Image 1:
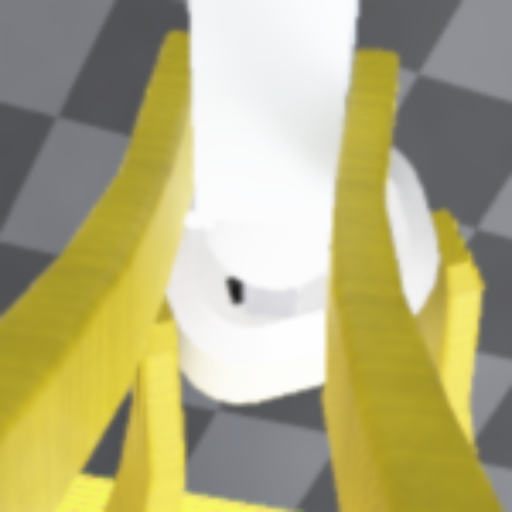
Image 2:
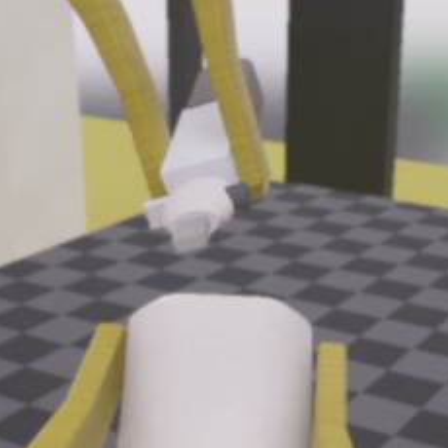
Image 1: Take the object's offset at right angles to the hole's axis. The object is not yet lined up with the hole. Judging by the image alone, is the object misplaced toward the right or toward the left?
Toward the right

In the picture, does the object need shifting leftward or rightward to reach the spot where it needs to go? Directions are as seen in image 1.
It needs shifting leftward.

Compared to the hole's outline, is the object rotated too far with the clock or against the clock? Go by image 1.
with

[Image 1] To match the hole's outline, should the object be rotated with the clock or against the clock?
against

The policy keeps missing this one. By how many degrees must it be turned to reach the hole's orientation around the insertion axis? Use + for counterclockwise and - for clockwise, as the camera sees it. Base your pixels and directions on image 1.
22°

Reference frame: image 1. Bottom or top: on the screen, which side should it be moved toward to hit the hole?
top

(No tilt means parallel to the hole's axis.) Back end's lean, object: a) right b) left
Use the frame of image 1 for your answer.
b

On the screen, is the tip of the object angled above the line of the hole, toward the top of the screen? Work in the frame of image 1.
No

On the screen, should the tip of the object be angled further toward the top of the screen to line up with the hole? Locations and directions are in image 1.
Yes
